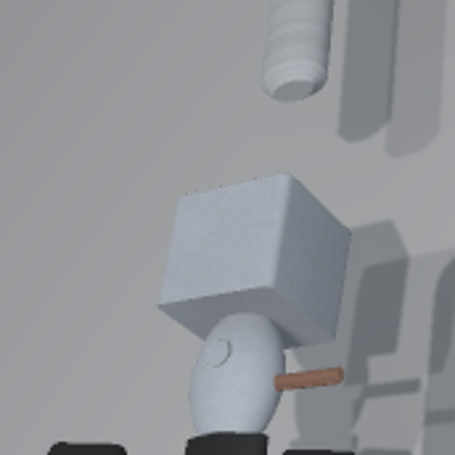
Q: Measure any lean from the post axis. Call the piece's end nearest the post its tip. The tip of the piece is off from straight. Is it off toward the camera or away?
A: toward

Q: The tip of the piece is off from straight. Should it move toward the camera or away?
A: away

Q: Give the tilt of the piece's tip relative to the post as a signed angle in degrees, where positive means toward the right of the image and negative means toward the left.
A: +3.6°

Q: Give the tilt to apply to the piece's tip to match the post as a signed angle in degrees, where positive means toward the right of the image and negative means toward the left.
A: -3.6°

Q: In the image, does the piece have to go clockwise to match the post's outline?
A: No.

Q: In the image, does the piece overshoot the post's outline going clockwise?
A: Yes.

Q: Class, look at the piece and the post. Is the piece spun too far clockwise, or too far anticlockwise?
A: clockwise

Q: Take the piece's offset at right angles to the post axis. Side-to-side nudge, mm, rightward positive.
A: 1.9 mm

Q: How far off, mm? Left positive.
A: 1.9 mm

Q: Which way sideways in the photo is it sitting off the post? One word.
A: left

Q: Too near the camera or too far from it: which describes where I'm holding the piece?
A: Too near the camera.

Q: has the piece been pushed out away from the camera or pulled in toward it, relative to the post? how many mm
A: pulled in toward the camera, 3.4 mm
